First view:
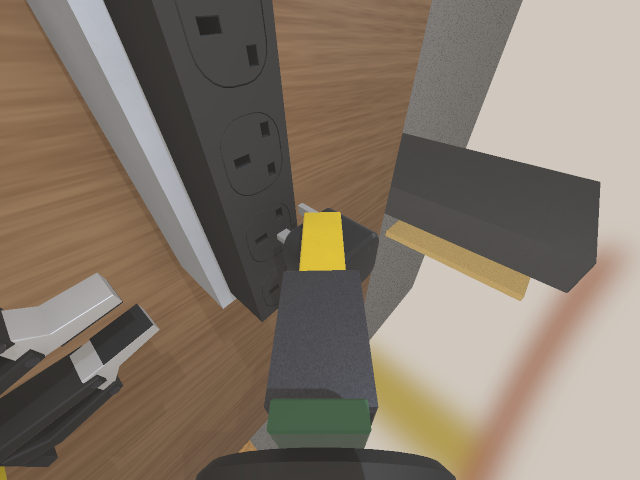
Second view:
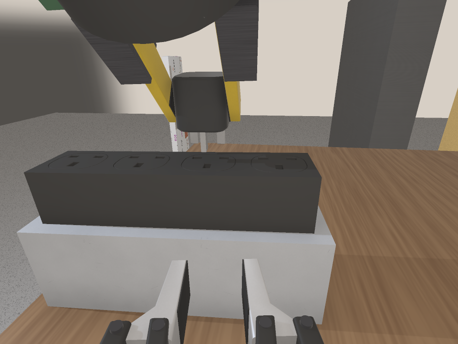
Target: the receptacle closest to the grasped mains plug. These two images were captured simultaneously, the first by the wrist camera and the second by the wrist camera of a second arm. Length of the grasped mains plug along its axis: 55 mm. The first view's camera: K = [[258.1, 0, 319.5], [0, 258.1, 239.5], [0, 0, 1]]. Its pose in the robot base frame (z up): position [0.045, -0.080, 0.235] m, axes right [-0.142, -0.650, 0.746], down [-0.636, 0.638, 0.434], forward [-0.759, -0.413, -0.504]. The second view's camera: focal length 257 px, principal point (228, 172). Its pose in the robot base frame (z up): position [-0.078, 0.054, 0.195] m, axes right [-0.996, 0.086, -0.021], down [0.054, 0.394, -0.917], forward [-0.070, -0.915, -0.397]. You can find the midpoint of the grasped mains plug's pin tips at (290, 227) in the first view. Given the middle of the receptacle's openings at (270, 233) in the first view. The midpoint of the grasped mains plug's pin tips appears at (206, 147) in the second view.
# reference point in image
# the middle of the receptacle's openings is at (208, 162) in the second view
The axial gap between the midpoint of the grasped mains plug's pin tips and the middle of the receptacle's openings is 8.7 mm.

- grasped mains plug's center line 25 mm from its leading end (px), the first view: (317, 246)
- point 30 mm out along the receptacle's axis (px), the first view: (303, 254)
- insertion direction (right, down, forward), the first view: [-0.75, -0.43, 0.50]
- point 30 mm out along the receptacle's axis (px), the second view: (206, 123)
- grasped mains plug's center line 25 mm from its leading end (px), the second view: (204, 115)
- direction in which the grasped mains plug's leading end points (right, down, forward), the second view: [0.01, 0.90, 0.44]
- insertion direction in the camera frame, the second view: [0.02, 0.92, 0.40]
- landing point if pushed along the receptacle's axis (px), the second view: (206, 157)
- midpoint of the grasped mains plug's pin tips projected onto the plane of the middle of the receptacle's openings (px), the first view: (281, 222)
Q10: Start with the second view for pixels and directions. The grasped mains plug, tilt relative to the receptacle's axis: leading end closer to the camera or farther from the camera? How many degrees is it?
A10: 2.5° farther
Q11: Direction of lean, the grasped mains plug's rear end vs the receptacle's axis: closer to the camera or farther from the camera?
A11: closer
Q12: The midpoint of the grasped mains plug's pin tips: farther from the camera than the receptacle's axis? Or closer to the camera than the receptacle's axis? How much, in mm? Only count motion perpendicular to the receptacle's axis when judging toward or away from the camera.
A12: 10.3 mm farther
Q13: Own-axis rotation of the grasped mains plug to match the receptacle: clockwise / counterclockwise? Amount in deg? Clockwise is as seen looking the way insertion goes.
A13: 0.2° clockwise
